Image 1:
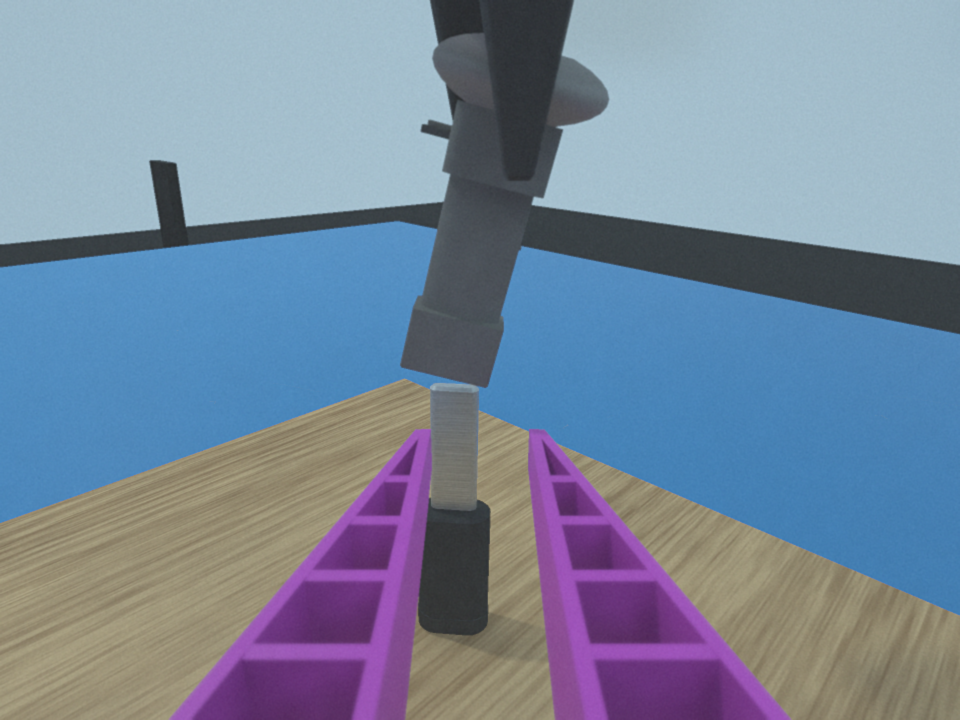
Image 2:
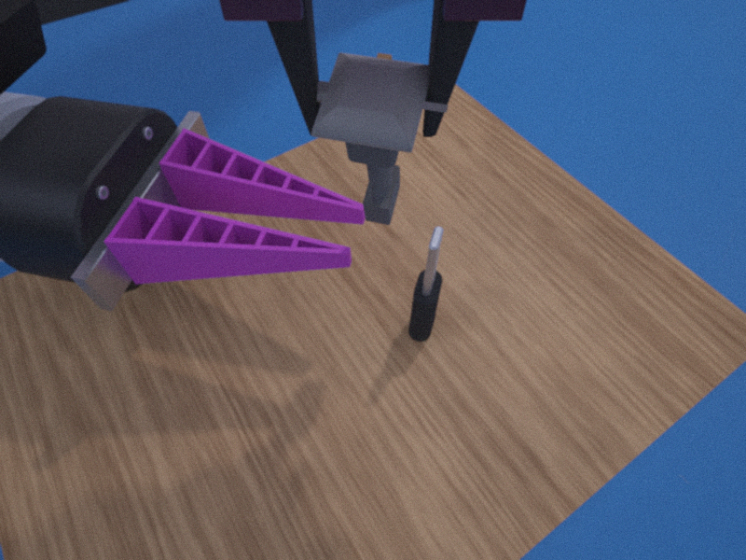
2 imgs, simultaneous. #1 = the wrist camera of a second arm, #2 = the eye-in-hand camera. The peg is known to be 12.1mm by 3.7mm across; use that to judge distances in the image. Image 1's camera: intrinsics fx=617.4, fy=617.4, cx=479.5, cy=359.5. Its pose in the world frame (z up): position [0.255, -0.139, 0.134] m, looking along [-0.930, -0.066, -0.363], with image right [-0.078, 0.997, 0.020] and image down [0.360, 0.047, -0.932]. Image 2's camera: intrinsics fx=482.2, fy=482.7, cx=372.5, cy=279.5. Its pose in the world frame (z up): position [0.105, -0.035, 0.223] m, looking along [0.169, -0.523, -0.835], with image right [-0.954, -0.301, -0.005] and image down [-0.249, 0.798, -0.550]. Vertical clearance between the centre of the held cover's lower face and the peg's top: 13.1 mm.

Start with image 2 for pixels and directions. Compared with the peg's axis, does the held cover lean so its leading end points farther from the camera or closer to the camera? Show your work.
Leading end at (383, 202)
50 mm back along its center line: (374, 113)
If it were straight, that would be at (385, 84)
The difference has a component of 25.1 px closer to the camera
At about 2.22 px/mm, that's 25.1 / 2.22 = 11.3 mm
Its upper end leans asin(11.3 / 50) = 13° that way, so its leading end points farther from the camera
Answer: farther

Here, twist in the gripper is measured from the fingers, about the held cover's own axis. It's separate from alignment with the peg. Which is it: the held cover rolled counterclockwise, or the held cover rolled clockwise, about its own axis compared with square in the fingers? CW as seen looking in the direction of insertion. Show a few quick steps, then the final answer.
Across its leading end, its midline runs from (370, 200) to (395, 204)
Square in the fingers, that would run from (370, 203) to (395, 202)
So it's rolled about 14° clockwise
Answer: clockwise

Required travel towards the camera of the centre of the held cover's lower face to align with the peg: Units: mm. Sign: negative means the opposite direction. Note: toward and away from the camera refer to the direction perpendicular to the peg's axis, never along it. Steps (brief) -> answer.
Image 2: leading end at (383, 202), peg at (436, 236)
Image 1: leading end at (445, 369), peg at (454, 385)
Let g be the gap along the axis, d the offset away from image 2's camera, and s the offset to the right in image 2
s ≈ -21.6 mm
In image 2 it looks 9.6 mm out along the axis: 0.63 g + 0.77 d + 0.07 s = 9.6
In image 1 it looks 3.3 mm out along the axis: 0.92 g - 0.03 d + 0.4 s = 3.3
Solving: g = 13.1 mm, d = 3.7 mm
Answer: 3.7

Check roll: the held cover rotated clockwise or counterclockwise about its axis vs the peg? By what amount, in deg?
counterclockwise, 3°

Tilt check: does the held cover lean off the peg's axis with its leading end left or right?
right

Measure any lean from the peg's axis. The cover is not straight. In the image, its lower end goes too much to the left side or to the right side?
right

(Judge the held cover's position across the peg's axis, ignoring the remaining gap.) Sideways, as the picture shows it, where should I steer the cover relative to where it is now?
Further right

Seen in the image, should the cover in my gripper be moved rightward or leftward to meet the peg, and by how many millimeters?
Rightward, 21.6 mm

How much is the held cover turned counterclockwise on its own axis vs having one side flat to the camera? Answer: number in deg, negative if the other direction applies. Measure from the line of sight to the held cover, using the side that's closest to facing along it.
-18
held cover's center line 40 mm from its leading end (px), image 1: (495, 171)
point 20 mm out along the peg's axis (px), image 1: (454, 306)
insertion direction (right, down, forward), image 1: [-0.02, 0.93, 0.36]
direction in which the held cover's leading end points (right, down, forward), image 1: [-0.25, 0.90, 0.36]
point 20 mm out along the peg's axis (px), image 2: (442, 201)
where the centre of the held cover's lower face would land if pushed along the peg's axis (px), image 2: (382, 225)
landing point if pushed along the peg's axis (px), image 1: (445, 426)
